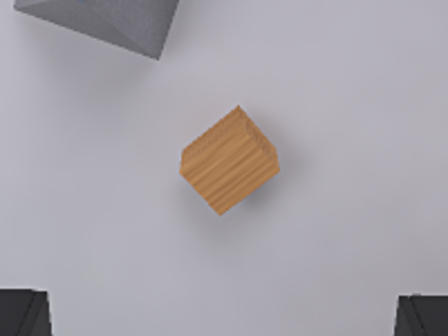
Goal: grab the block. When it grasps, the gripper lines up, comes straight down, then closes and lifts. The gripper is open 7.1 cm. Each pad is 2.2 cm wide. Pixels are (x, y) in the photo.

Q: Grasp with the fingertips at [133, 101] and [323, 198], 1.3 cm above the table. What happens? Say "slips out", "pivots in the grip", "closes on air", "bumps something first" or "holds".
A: holds
